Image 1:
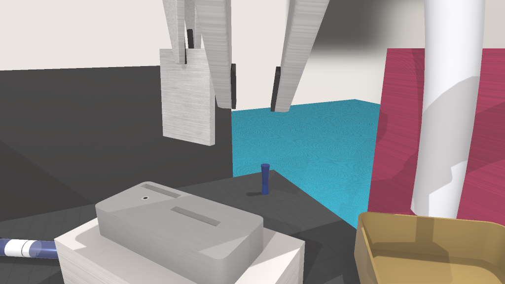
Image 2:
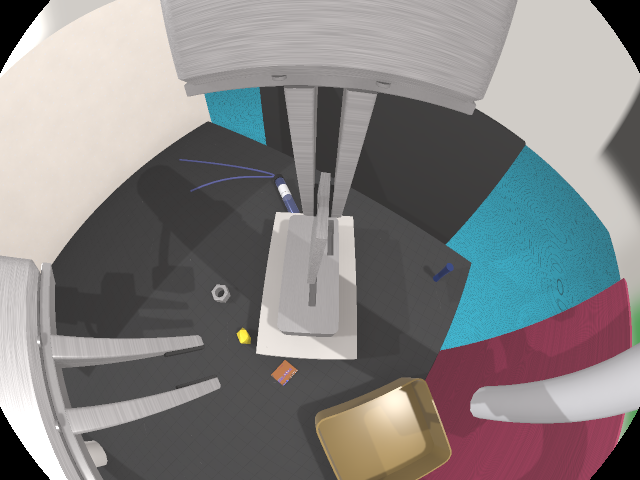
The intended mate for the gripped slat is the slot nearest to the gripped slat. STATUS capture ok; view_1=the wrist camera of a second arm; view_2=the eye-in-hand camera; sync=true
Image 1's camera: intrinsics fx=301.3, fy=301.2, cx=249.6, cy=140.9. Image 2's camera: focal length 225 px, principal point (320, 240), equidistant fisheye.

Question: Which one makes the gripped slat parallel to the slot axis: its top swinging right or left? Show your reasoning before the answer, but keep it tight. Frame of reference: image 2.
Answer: Leading end at (313, 255)
50 mm back along its center line: (319, 223)
If it were straight, that would be at (314, 223)
The difference has a component of 4.8 px right
At about 1.41 px/mm, that's 4.8 / 1.41 = 3.4 mm
Its top leans asin(3.4 / 50) = 4° that way, so its leading end points left
Final answer: left
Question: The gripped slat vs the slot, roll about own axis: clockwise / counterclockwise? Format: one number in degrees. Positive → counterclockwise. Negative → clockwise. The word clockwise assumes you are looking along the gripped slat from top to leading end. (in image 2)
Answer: -1
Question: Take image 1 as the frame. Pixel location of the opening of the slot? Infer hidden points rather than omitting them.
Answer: (194, 215)
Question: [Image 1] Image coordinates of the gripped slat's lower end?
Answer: (187, 140)
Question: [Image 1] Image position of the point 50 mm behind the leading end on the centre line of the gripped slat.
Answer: (186, 80)
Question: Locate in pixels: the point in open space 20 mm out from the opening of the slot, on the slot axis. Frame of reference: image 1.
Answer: (193, 196)
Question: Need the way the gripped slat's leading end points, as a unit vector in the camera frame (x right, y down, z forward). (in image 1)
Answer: [-0.03, 0.97, 0.24]
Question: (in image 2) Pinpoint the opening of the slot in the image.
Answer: (313, 283)
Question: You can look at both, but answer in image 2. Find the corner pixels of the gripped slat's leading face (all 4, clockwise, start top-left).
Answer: (311, 230), (318, 230), (314, 284), (306, 283)
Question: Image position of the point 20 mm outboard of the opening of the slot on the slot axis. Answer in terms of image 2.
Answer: (313, 277)
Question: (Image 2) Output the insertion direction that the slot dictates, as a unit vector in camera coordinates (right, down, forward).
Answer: [-0.05, 0.52, 0.85]
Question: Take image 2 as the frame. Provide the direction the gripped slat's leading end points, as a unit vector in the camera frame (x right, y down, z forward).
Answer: [-0.12, 0.51, 0.85]
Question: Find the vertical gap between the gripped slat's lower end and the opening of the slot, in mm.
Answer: 74.4 mm
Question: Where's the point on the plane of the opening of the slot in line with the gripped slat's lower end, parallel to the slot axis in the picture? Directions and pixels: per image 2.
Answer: (311, 283)
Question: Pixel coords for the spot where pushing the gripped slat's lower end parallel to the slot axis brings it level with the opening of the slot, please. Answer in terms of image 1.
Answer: (193, 216)
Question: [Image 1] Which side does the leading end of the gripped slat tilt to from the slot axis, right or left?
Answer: left
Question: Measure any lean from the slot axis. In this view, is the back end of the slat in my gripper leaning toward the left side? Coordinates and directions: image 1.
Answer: No
